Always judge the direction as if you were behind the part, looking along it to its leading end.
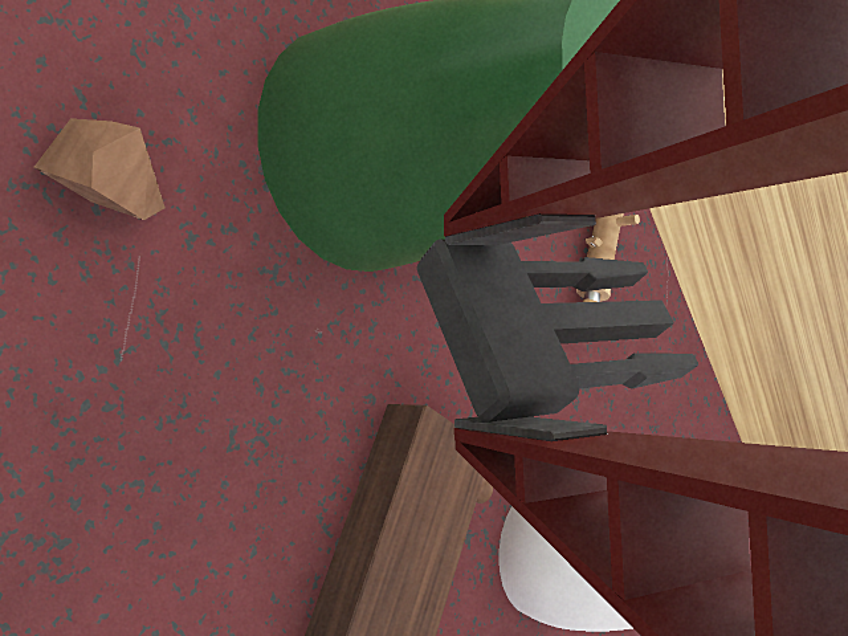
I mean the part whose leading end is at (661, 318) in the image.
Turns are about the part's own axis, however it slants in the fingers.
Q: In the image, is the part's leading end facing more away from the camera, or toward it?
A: Away

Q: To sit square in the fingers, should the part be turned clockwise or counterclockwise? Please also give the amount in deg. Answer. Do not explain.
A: Clockwise, 30 deg

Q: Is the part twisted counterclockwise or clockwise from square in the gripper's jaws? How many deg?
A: Counterclockwise, 30 deg
